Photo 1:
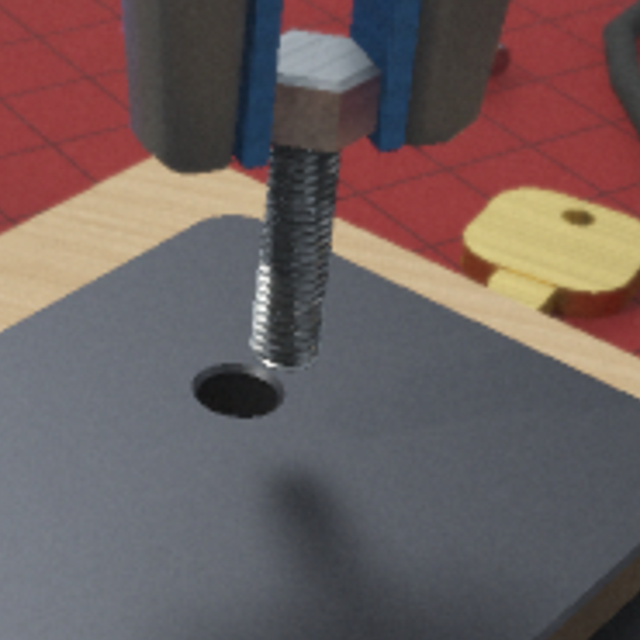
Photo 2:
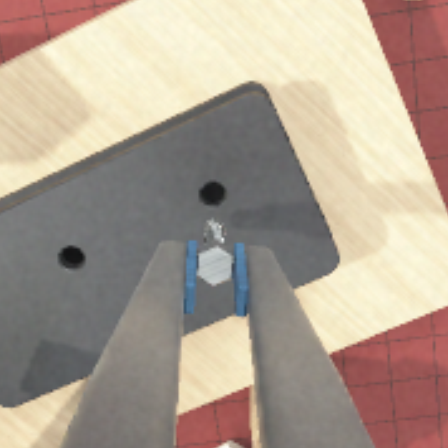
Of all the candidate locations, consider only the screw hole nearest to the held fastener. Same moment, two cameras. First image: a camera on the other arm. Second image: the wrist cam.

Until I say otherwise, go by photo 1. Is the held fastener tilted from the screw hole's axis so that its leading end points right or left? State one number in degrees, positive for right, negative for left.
-0.3
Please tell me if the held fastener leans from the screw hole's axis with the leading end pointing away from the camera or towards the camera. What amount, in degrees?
Towards, 0.2 deg
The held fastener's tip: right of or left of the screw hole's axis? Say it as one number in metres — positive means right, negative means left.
0.0031
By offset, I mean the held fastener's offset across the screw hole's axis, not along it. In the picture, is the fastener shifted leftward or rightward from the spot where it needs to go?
It's shifted rightward.
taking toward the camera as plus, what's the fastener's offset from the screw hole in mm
+4.9 mm
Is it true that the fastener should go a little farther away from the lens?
Yes
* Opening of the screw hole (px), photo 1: (238, 390)
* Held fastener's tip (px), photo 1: (285, 352)
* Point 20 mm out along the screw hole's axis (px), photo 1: (258, 154)
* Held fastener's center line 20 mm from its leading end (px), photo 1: (310, 102)
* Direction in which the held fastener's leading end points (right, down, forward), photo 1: [-0.04, 0.91, 0.41]
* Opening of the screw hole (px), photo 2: (212, 195)
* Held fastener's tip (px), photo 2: (214, 228)
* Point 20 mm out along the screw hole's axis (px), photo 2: (213, 223)
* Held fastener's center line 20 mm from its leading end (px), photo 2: (214, 261)
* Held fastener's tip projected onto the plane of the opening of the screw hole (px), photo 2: (214, 218)
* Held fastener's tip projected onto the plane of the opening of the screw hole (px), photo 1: (277, 434)
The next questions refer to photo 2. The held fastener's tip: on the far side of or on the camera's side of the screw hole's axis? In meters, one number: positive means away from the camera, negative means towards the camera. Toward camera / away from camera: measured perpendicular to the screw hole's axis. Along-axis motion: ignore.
0.0058
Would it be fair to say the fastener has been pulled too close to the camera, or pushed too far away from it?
pushed
